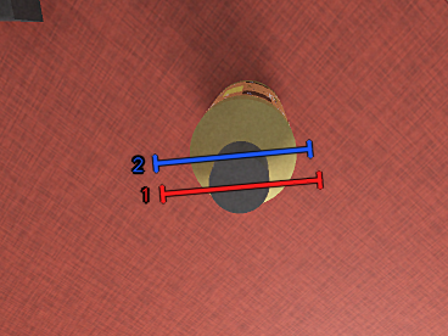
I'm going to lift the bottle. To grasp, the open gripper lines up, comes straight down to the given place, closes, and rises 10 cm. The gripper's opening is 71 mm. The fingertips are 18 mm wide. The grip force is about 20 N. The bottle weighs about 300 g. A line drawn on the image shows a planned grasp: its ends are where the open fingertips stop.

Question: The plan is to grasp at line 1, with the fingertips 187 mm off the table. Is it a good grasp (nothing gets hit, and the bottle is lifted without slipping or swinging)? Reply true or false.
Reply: false
